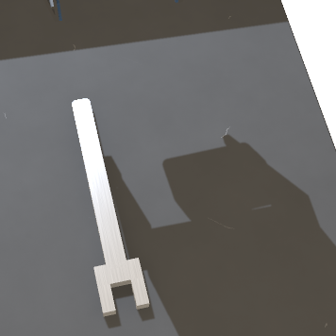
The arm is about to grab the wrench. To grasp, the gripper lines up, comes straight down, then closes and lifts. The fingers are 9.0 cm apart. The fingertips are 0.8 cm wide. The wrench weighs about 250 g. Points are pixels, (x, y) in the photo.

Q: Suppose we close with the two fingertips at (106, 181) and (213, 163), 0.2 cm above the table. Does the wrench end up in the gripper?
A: No.
